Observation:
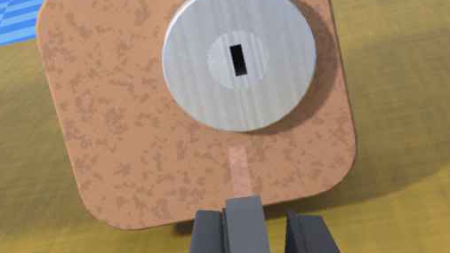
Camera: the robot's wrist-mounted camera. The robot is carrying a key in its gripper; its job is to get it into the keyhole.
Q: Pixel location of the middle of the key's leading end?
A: (237, 151)
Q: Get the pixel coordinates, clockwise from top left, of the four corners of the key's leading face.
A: (228, 146), (243, 143), (245, 156), (230, 158)
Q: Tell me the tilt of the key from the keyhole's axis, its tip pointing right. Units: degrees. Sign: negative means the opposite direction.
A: -0.2
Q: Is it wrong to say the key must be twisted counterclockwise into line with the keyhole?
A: No
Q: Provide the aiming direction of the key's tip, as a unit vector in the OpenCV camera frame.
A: [0.08, -0.27, 0.96]
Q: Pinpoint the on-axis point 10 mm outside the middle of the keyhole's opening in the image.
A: (241, 73)
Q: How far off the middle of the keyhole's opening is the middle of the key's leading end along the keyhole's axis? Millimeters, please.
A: Unclear from nearly end-on: probably 47 to 65 mm. A side view would help.
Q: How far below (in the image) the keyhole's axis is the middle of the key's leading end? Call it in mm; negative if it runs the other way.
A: 0
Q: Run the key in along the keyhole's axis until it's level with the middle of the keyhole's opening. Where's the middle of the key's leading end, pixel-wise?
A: (224, 62)
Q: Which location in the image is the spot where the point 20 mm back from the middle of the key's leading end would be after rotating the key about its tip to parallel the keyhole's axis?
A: (245, 209)
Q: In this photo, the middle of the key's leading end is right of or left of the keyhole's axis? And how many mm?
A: 3 mm left
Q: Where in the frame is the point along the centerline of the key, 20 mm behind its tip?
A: (245, 210)
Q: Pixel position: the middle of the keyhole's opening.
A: (238, 60)
